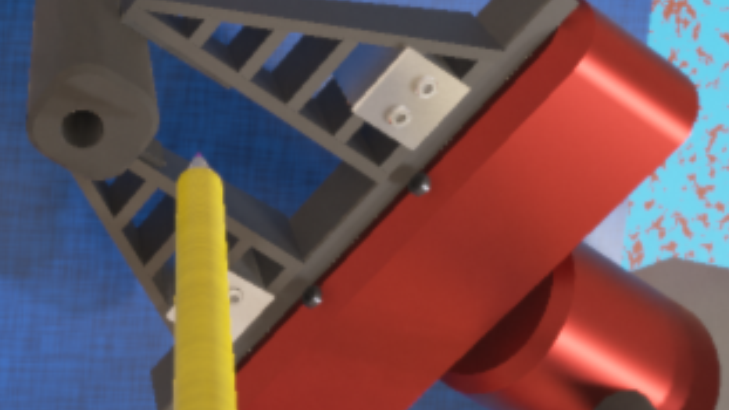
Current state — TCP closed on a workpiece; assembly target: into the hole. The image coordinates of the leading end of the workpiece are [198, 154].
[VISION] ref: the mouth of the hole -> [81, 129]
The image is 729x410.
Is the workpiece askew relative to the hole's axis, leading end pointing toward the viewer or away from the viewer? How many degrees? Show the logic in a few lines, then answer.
Leading end at [198, 154]
50 mm back along its center line: [203, 342]
If it were straight, that would be at [241, 359]
The difference has a component of 19.3 px toward the viewer
At about 6.43 px/mm, that's 19.3 / 6.43 = 3.0 mm
Its back end leans asin(3.0 / 50) = 3° that way, so its leading end points away from the viewer
Answer: Away, 3°

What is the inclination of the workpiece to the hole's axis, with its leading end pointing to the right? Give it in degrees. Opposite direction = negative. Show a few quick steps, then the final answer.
Leading end at [198, 154]
50 mm back along its center line: [203, 342]
If it were straight, that would be at [241, 359]
The difference has a component of 36.4 px to the left
At about 8.04 px/mm, that's 36.4 / 8.04 = 4.5 mm
Its back end leans asin(4.5 / 50) = 5° that way, so its leading end points to the right
Answer: 5
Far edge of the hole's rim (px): [84, 148]
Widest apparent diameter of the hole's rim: 43 px
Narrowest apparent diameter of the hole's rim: 38 px
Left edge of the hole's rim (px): [60, 131]
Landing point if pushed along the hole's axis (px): [192, 126]
